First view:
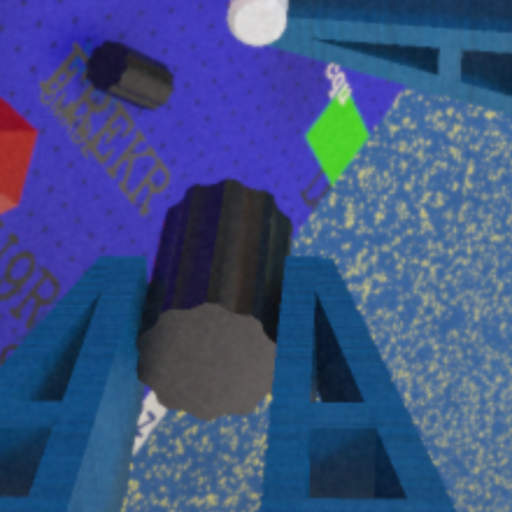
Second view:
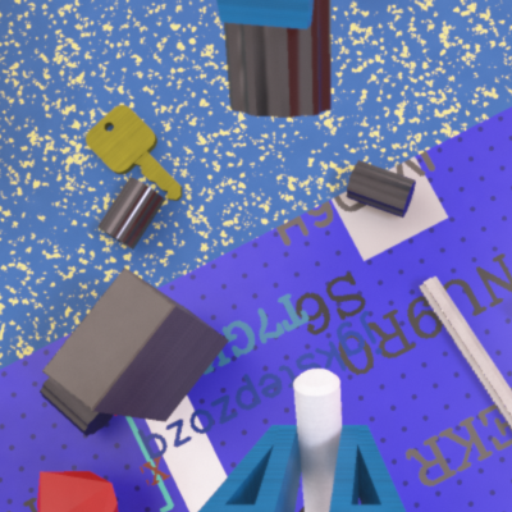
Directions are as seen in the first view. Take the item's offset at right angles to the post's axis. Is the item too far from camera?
Yes
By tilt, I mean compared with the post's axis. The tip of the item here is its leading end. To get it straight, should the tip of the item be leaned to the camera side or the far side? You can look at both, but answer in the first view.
Lean it 2° to the camera side.
